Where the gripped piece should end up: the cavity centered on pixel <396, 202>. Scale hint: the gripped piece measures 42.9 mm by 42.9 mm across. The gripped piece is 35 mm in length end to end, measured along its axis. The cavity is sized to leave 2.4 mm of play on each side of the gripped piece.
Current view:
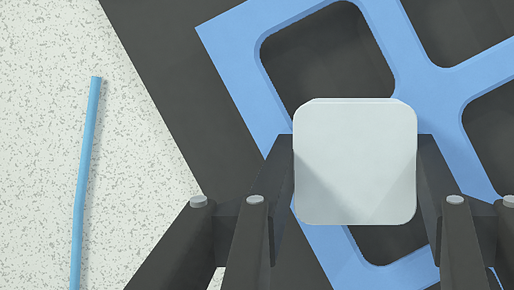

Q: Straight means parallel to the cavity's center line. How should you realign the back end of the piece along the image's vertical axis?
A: Tilt it up

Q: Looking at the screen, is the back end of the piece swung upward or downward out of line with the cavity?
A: downward

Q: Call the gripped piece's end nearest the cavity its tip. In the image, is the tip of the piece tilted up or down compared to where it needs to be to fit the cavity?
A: up

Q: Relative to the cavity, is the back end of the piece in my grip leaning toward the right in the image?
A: No

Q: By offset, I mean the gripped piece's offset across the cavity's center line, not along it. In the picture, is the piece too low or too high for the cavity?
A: It's too high in the picture.

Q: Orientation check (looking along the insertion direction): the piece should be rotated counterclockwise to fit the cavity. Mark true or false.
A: True

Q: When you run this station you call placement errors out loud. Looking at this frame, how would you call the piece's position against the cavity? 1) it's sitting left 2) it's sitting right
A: 1
